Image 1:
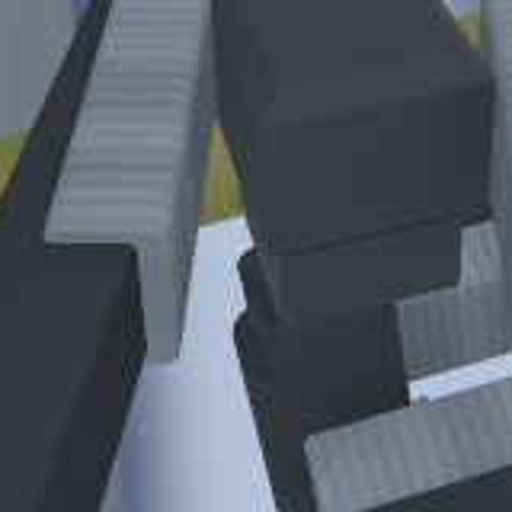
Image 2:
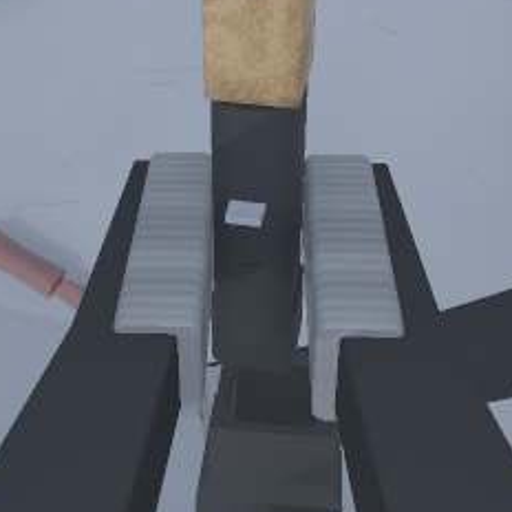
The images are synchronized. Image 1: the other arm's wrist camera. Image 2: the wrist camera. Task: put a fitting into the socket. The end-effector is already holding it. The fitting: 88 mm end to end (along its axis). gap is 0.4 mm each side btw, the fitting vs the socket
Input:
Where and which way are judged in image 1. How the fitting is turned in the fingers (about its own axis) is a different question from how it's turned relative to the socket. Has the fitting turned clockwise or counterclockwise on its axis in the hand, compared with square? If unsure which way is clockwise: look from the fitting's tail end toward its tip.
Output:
Clockwise
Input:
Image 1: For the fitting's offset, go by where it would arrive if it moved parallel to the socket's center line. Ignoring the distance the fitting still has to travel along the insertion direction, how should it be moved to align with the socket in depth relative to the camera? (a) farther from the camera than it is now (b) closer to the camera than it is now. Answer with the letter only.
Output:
b
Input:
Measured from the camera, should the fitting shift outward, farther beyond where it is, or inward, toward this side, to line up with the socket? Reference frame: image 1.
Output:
Inward
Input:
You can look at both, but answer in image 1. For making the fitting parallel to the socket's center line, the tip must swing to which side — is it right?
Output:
Yes
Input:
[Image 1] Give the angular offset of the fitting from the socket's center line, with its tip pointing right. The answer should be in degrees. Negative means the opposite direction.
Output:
-7
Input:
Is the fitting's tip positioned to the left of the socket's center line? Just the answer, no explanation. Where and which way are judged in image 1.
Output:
Yes
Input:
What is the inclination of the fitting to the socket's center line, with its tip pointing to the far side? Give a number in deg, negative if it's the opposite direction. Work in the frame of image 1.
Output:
-3
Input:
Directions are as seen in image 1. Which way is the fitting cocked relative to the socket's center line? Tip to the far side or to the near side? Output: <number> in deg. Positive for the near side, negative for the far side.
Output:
3
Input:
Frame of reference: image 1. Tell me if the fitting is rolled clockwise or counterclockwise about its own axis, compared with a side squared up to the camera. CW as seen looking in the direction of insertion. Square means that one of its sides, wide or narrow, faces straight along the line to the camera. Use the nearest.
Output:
Clockwise
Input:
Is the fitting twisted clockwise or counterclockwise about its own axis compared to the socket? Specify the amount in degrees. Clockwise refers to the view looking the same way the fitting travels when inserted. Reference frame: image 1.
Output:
Clockwise, 6 deg
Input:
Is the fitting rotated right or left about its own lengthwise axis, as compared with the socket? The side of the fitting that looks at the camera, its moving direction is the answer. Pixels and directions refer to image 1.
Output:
Right
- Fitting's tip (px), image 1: (304, 271)
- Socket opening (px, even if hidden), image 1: (344, 241)
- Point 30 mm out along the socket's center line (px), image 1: (345, 469)
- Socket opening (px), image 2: (276, 389)
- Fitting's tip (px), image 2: (258, 339)
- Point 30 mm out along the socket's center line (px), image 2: (287, 185)
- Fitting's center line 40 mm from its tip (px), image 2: (261, 72)
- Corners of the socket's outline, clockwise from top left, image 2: (237, 357), (320, 364), (319, 425), (228, 417)
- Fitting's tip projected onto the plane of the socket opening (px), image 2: (256, 372)
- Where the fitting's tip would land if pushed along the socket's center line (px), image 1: (303, 226)
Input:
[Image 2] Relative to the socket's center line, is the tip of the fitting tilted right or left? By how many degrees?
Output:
Right, 1 deg
